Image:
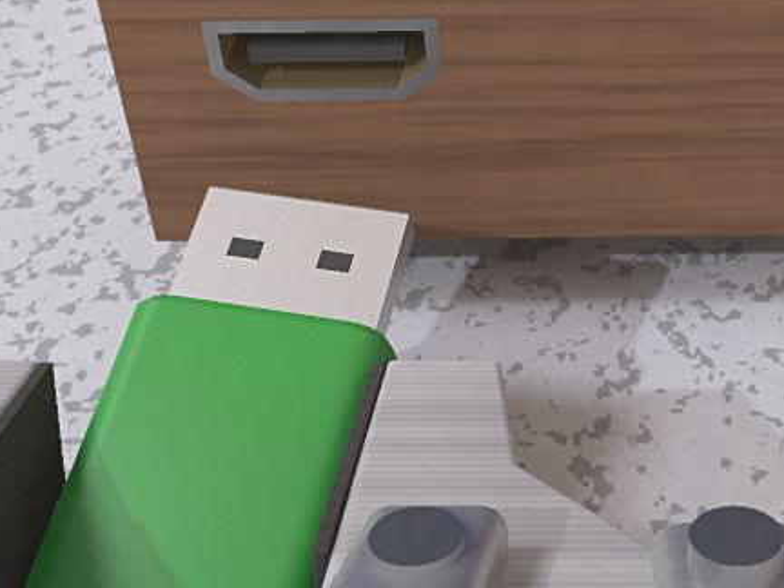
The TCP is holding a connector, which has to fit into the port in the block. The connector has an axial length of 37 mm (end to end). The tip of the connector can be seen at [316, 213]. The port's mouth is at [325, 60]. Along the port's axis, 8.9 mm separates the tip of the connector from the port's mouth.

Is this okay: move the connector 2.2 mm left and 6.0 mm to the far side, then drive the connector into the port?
No. That move goes the wrong way. Swing the connector's rear end 3° right and 22° to the near side, pivoting on its tip. Move the connector 2.2 mm left and 6.0 mm to the near side. Then slide it straight in.
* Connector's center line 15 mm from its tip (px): [245, 426]
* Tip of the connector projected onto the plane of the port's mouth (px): [337, 130]
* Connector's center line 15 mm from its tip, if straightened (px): [271, 384]
